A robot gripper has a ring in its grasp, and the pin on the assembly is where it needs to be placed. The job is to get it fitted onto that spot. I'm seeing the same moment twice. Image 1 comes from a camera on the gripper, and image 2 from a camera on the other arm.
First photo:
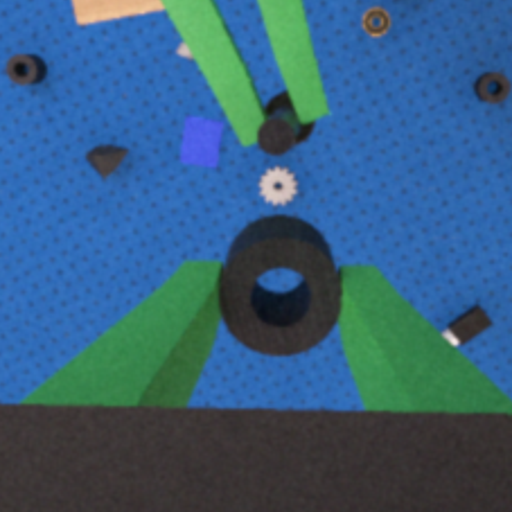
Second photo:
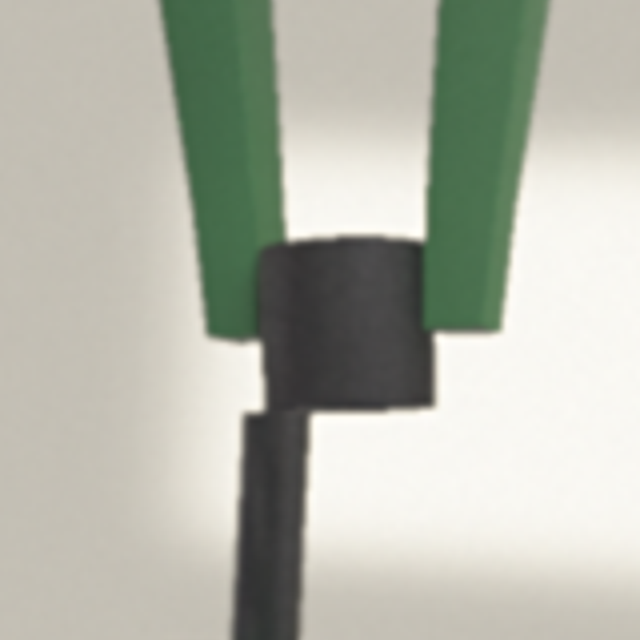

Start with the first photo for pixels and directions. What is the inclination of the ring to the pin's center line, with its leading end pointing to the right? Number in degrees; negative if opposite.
-5
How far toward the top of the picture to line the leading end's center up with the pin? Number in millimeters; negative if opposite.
27
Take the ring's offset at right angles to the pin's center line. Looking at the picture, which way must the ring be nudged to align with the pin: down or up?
Up
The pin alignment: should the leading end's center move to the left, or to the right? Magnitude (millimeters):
1 mm left
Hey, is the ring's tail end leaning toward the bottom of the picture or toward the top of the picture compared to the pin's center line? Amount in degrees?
0°
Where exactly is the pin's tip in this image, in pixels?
[275, 136]
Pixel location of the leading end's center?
[279, 266]
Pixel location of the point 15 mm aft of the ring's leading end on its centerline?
[280, 289]
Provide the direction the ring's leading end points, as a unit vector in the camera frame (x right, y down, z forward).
[-0.06, -0.19, 0.98]
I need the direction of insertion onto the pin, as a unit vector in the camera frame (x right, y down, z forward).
[0.02, -0.19, 0.98]
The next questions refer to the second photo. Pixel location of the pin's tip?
[277, 411]
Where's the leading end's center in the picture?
[349, 411]
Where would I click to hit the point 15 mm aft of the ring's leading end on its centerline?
[347, 292]
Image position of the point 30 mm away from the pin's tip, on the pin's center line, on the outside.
[292, 123]
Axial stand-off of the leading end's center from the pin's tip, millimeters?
1 mm
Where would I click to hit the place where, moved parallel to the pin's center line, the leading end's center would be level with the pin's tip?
[349, 419]
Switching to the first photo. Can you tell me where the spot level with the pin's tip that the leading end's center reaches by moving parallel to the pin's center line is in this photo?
[280, 265]
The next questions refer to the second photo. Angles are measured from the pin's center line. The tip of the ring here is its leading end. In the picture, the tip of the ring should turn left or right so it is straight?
left
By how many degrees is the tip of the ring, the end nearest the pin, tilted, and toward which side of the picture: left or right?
5° to the right
